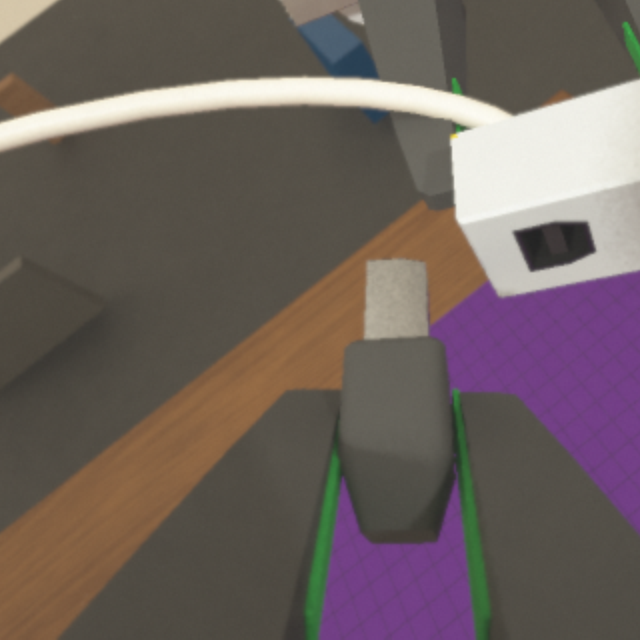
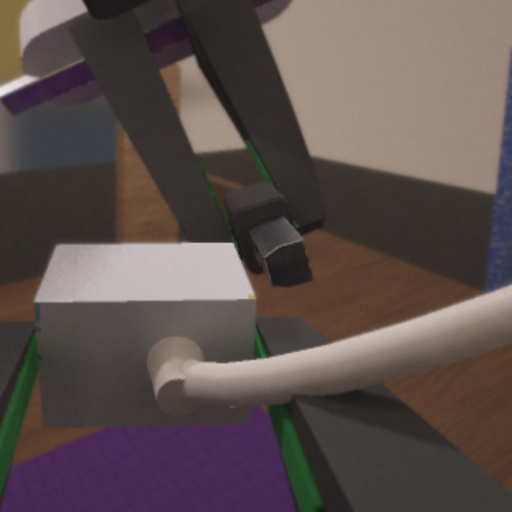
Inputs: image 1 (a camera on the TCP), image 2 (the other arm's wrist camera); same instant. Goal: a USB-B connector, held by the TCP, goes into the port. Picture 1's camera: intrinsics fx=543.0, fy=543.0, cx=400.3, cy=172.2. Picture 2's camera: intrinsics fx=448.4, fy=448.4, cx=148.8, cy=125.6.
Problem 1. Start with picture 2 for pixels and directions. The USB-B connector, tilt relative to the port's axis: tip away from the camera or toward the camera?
Toward

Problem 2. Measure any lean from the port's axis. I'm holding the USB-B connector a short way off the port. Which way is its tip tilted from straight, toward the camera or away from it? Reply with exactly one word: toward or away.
toward

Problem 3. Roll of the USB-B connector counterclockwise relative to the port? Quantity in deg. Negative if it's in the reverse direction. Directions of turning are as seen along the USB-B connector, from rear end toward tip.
-17
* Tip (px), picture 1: [399, 273]
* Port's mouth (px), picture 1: [556, 244]
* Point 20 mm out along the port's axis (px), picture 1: [591, 402]
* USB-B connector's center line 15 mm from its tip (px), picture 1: [399, 387]
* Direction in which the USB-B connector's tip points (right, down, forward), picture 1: [-0.01, -0.75, 0.66]
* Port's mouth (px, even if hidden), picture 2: [168, 291]
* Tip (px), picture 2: [288, 266]
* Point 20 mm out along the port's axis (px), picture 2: [163, 236]
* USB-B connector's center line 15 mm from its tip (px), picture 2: [264, 231]
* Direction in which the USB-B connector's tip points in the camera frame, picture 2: [0.02, 0.16, -0.99]
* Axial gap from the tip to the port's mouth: 1.5 mm
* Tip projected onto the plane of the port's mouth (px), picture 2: [291, 271]
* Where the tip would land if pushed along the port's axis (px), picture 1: [399, 264]

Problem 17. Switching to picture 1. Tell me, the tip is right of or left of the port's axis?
Left

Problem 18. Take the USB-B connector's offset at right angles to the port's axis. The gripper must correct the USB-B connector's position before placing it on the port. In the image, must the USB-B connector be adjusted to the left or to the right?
To the right
